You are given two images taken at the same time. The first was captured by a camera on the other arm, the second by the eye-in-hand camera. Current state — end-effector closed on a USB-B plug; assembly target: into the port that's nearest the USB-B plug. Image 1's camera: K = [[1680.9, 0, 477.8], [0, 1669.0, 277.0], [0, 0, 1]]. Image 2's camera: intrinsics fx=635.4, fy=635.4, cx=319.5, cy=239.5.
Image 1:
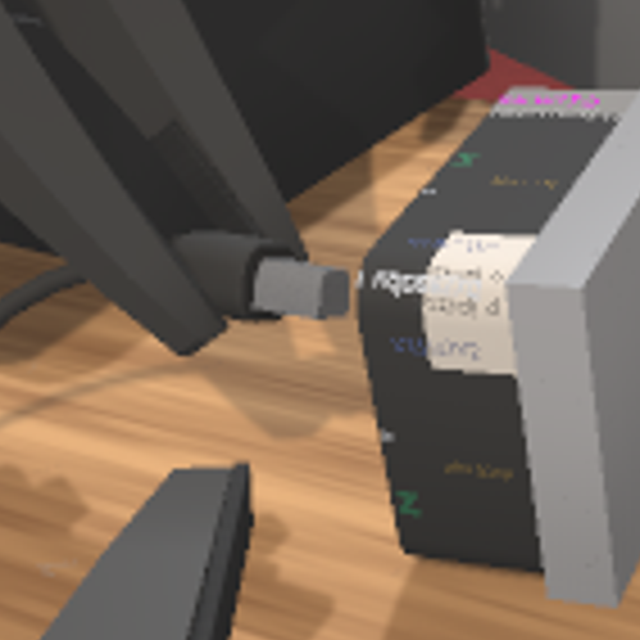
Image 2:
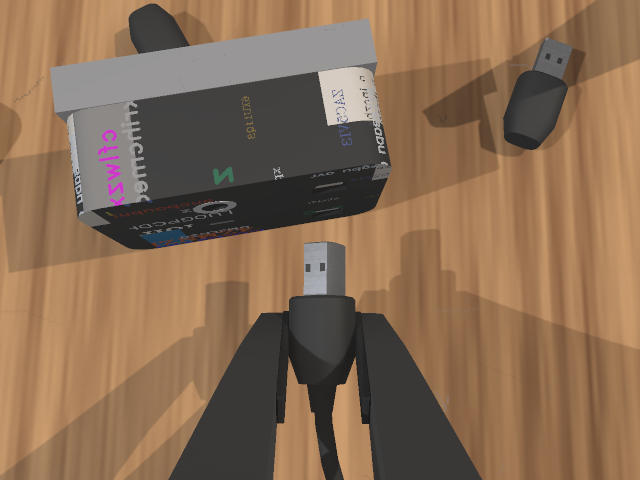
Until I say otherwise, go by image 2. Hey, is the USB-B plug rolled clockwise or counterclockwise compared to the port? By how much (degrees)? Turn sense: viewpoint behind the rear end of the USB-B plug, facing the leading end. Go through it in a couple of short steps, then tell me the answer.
Across its leading end, its midline runs from (306,245) to (338,243)
Matched to the port, that would run from (304,244) to (340,244)
So it's rolled about 27° counterclockwise
Answer: 27° counterclockwise

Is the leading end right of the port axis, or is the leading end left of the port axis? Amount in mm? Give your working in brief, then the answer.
Leading end at (322,244), port at (329,188)
Gap along the axis ≈ 12.8 mm
Pushed straight in, it lands at (313,190)
Its miss has a component of 16.9 px left
Scale that way ≈ 4.34 px/mm
Offset = 16.9 / 4.34 = 3.9 mm
Answer: 3.9 mm left

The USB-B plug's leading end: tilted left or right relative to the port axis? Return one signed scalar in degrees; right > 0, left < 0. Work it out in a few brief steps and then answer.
Leading end at (322,244)
30 mm back along its center line: (321,379)
If it were straight, that would be at (346,377)
The difference has a component of 24.1 px left
At about 4.58 px/mm, that's 24.1 / 4.58 = 5.3 mm
Its rear end leans asin(5.3 / 30) = 10° that way, so its leading end points right
Answer: 10

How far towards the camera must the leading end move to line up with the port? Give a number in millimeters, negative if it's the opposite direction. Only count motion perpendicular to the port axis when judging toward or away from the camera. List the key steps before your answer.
Image 2: leading end at (322,244), port at (329,188)
Image 1: leading end at (335,294), port at (405,317)
Let g be the gap along the axis, d the offset away from image 2's camera, and s the offset to the right in image 2
s ≈ -3.9 mm
In image 2 it looks 12.2 mm out along the axis: 0.97 g + 0.25 d = 12.2
In image 1 it looks -2.6 mm across the axis (down is positive): 0.88 d + 0.48 s = -2.6
Solving: g = 12.8 mm, d = -0.8 mm
Answer: -0.8
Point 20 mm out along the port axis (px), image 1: (280,307)
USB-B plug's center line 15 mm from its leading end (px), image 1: (254,280)
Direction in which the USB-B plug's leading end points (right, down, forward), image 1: [0.85, 0.14, -0.51]
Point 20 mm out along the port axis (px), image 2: (345,273)
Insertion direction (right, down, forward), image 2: [-0.17, -0.97, 0.17]
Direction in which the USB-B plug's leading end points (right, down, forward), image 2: [0.01, -0.99, 0.17]
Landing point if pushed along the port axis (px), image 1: (415,300)

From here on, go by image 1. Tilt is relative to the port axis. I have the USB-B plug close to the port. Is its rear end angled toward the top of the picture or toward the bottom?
Top

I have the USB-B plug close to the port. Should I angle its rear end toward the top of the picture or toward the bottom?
Bottom
